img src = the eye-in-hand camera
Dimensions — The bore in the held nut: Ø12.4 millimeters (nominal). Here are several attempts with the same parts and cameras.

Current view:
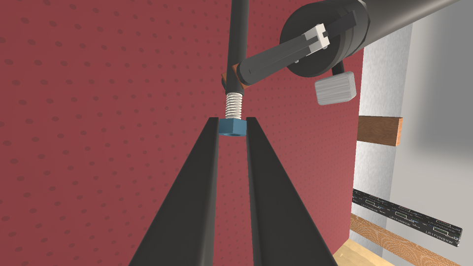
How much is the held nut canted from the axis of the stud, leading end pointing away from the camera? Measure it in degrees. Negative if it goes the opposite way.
0
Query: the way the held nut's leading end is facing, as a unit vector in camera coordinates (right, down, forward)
[0.06, -0.99, 0.13]
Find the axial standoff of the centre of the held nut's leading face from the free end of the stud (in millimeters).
1.5 mm

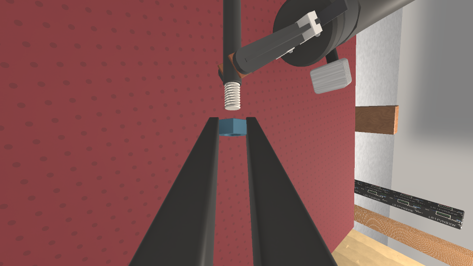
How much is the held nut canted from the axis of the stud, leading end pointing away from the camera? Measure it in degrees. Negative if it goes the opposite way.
0
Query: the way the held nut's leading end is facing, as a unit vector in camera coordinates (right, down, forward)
[-0.01, -0.99, 0.12]
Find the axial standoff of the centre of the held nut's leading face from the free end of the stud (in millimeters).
9.5 mm

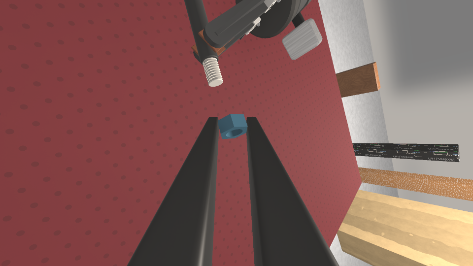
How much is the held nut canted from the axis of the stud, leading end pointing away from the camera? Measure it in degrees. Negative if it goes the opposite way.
15
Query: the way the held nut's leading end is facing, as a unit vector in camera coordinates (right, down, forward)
[-0.27, -0.90, 0.35]
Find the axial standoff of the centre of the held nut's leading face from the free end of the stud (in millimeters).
31.4 mm
